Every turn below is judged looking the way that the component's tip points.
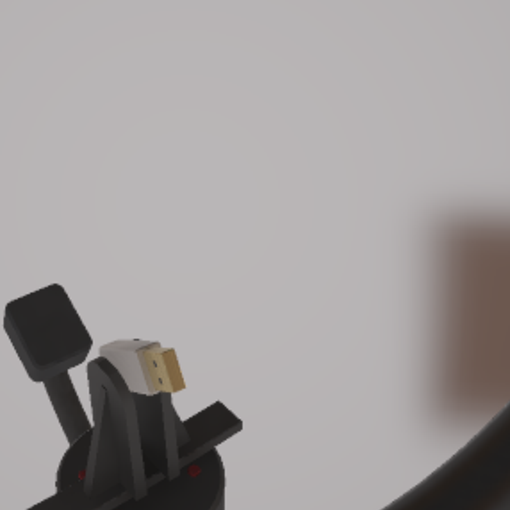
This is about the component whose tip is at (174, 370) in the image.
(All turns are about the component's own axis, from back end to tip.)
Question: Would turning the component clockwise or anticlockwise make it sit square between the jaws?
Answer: Clockwise

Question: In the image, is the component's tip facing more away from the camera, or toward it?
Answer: Toward
